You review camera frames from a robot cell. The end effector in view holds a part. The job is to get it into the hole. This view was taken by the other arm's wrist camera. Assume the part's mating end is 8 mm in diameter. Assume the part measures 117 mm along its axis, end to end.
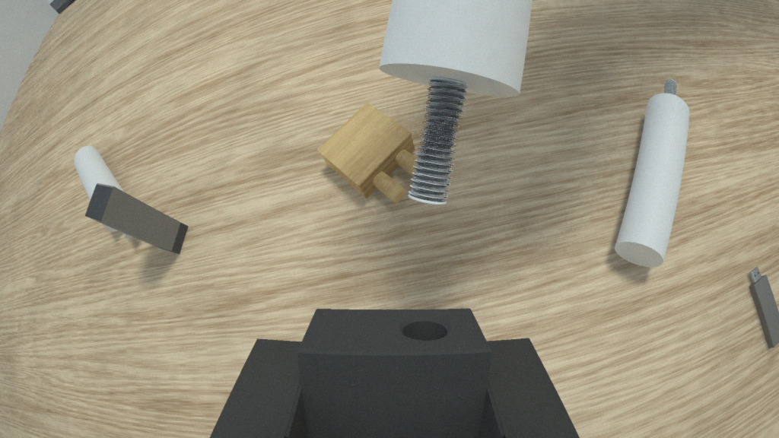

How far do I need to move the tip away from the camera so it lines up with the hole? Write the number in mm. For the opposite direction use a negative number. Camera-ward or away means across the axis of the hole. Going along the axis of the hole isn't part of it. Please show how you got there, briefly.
Tip at (427, 200), hole at (424, 328)
Gap along the axis ≈ 26.4 mm
Pushed straight in, it lands at (423, 322)
Its miss has a component of 5.9 px away from the camera
Scale that way ≈ 2.12 px/mm
Offset = 5.9 / 2.12 = 2.8 mm
Final answer: -2.8
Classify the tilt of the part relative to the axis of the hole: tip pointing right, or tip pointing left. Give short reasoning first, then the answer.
Tip at (427, 200)
30 mm back along its center line: (454, 50)
If it were straight, that would be at (427, 50)
The difference has a component of 26.8 px right
At about 5.14 px/mm, that's 26.8 / 5.14 = 5.2 mm
Its tail end leans asin(5.2 / 30) = 10° that way, so its tip points left
Final answer: left
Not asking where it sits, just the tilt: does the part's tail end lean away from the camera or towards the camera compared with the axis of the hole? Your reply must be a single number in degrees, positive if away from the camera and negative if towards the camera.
-3
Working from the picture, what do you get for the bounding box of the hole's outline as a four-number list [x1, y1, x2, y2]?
[402, 318, 447, 338]
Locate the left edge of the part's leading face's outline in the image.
(408, 196)
